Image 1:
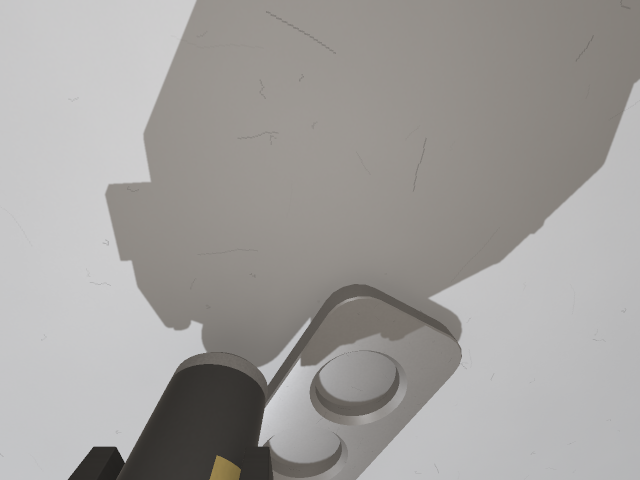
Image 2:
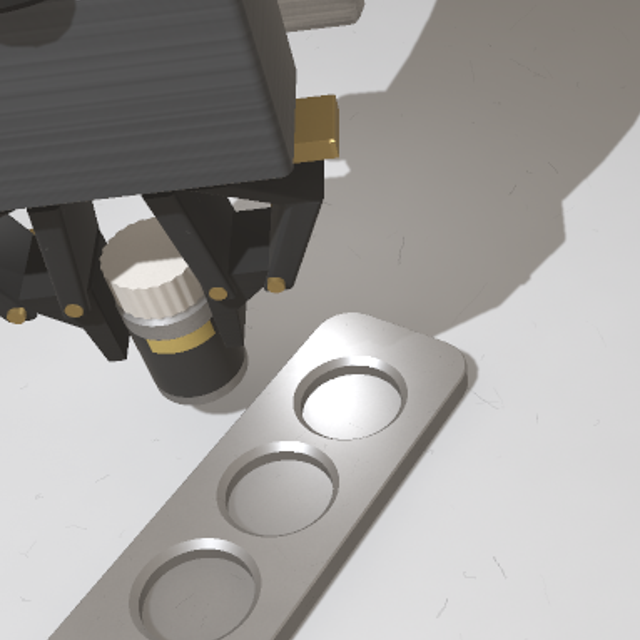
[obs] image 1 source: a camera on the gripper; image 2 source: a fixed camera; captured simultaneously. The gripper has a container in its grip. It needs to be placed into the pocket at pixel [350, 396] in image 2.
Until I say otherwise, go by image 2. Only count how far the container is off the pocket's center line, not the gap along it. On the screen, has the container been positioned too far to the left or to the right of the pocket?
It has been positioned too far to the left.
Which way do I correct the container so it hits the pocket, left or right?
right
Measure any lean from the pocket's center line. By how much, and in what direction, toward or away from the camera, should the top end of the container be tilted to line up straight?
4° away from the camera
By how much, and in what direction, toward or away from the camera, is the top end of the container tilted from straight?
4° toward the camera
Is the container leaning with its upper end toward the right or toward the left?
Its upper end is leaning toward the left.
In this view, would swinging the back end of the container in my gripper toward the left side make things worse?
Yes
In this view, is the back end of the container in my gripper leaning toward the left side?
Yes
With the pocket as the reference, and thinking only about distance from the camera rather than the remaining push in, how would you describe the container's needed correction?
Closer to the camera
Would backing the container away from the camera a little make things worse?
Yes
